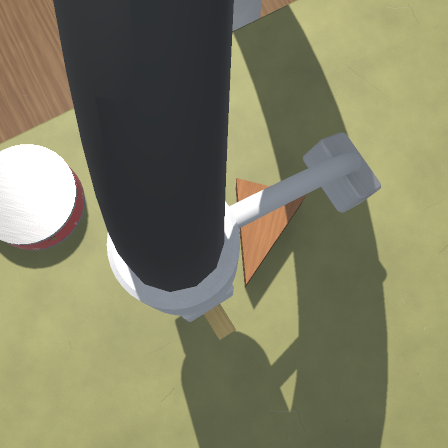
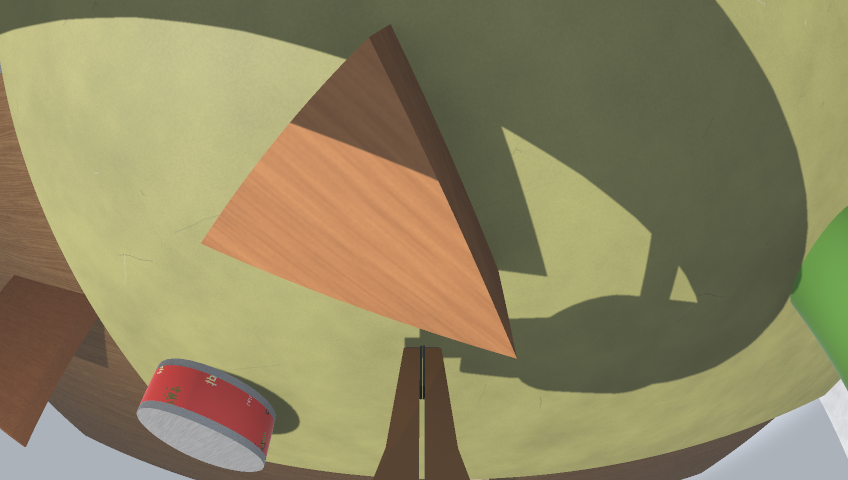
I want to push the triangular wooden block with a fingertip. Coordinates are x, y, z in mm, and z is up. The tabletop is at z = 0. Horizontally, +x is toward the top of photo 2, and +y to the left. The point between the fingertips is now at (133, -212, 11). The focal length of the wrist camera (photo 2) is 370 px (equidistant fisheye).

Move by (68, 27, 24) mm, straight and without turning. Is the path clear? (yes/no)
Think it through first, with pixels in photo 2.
Path of the gripper's tip: (422, 353) to (302, 257)
Height above the table: 11 mm to 35 mm
After 56 mm, a finger hits the triangular wooden block at (370, 310).
Answer: no

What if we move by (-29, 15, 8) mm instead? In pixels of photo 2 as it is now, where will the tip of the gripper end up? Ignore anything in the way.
(388, 403)

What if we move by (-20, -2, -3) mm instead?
(428, 374)
